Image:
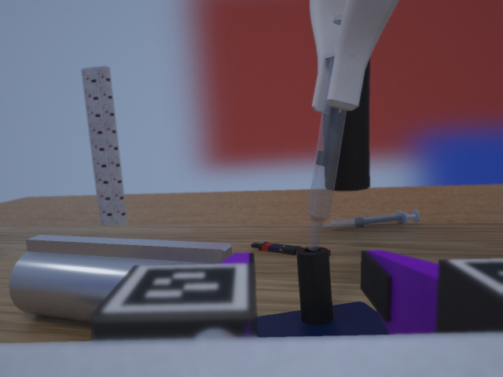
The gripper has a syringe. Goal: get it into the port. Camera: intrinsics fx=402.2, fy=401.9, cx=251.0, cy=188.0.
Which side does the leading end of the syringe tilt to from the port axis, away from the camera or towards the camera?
Away

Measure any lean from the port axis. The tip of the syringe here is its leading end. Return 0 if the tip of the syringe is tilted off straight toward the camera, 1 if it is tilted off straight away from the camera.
1

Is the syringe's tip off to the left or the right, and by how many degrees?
The left, 12°

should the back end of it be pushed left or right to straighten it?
left
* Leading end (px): [313, 249]
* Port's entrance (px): [312, 250]
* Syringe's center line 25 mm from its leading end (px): [321, 198]
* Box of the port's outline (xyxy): [303, 248, 320, 252]
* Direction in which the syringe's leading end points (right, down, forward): [-0.11, 0.97, 0.19]
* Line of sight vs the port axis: 77 degrees
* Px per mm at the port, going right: 2.1

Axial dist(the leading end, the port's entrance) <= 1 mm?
Yes
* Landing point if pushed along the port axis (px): [313, 250]
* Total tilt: 13 degrees
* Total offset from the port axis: 0.14 cm
